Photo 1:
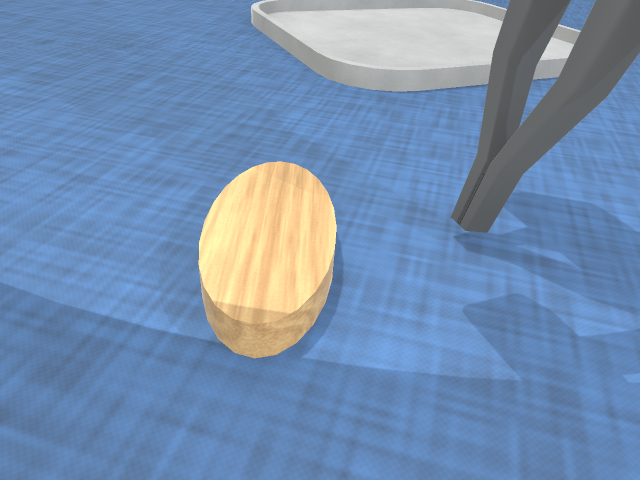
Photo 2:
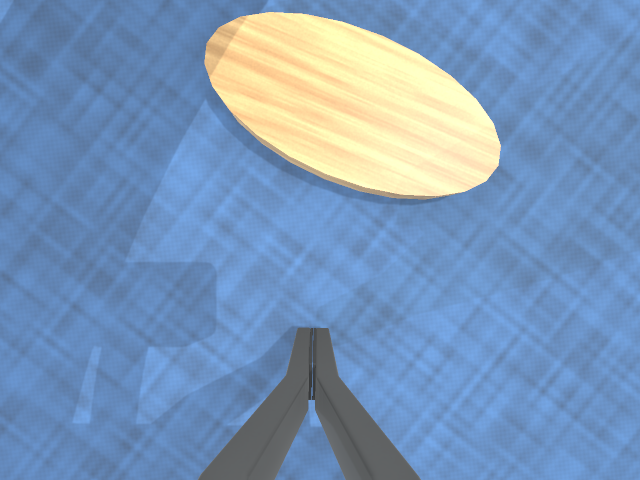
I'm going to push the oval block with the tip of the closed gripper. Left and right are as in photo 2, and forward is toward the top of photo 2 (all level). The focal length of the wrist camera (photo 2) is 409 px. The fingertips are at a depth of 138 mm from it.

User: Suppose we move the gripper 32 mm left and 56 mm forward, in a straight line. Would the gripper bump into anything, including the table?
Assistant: No.

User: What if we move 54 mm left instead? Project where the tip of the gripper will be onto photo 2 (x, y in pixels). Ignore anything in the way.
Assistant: [153, 344]

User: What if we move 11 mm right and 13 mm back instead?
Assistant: [344, 381]

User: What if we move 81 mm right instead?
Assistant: [550, 343]

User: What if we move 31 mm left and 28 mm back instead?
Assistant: [220, 425]
